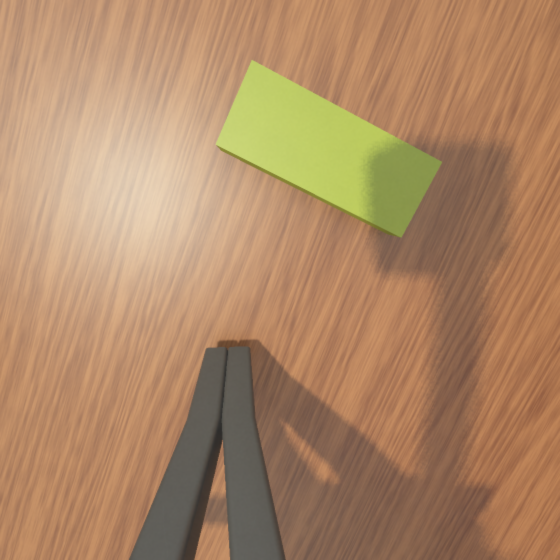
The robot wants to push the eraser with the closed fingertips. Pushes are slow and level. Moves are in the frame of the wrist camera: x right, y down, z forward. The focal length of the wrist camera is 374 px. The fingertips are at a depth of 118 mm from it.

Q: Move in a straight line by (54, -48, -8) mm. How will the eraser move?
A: It slides, and turns counterclockwise by about 25° (seen from above).
